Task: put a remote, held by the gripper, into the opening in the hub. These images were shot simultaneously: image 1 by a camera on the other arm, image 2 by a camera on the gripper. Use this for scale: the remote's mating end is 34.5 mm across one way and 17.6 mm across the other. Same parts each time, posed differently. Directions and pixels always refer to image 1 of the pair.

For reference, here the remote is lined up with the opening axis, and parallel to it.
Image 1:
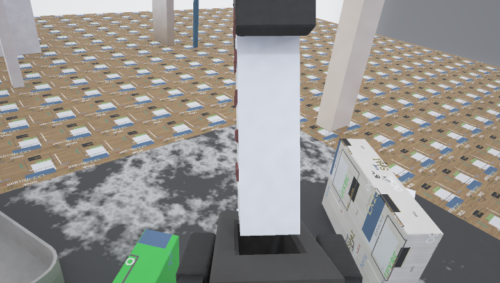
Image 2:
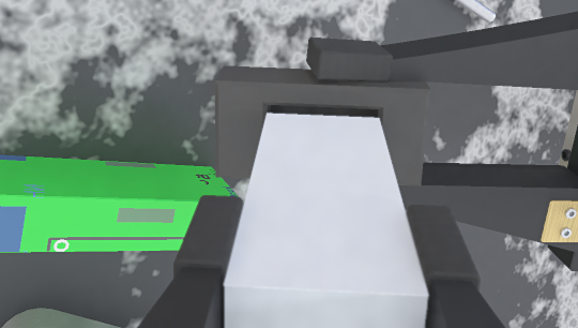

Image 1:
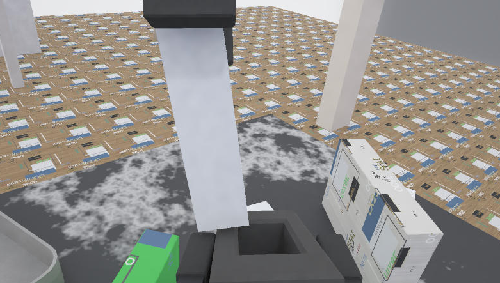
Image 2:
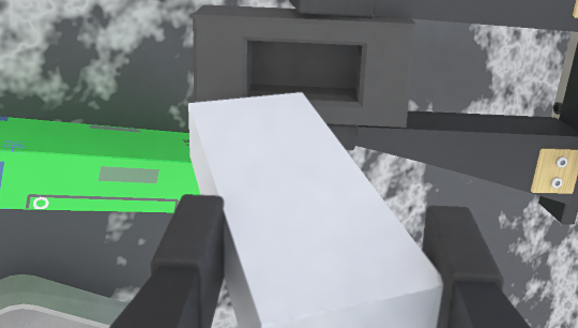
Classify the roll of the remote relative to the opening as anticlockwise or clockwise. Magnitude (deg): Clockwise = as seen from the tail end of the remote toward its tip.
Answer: Anticlockwise, 0.3 deg

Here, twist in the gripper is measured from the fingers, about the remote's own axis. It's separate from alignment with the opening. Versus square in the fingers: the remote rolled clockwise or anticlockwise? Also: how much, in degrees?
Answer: Clockwise, 1.2 deg

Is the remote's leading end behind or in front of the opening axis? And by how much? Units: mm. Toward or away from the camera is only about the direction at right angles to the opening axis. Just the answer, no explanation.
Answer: Behind, 16 mm

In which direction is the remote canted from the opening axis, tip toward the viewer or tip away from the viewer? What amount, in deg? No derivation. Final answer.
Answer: Away, 20.6 deg

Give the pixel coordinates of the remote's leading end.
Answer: (223, 201)

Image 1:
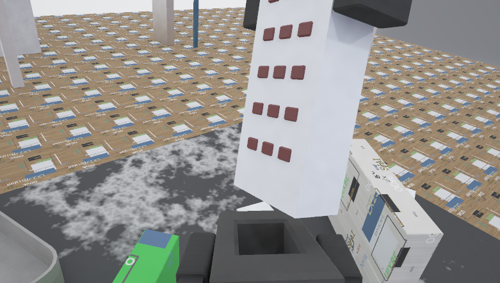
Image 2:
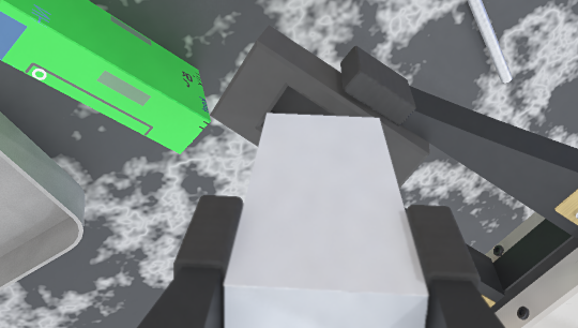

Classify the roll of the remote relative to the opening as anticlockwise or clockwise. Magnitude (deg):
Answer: Anticlockwise, 30.6 deg

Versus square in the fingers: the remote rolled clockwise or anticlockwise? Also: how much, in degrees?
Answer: 0.0 deg

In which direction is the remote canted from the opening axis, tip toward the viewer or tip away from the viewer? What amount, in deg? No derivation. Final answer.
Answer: Away, 3.7 deg

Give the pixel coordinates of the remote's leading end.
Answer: (281, 198)

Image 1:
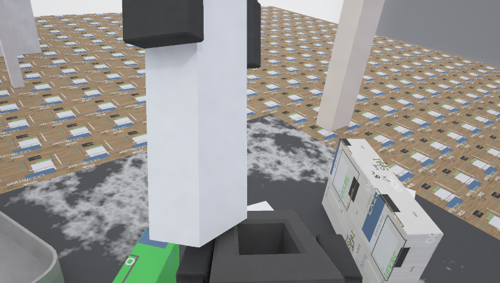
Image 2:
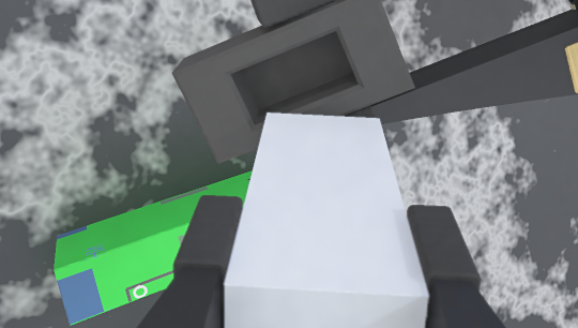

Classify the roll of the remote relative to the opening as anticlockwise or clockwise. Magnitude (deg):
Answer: Clockwise, 25.5 deg

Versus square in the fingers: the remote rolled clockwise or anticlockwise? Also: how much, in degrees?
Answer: Clockwise, 0.5 deg

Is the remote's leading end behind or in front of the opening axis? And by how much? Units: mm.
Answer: 0 mm

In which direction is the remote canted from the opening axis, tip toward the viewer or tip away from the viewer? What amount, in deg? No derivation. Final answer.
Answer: 0.0 deg

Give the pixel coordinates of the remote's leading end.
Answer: (203, 228)
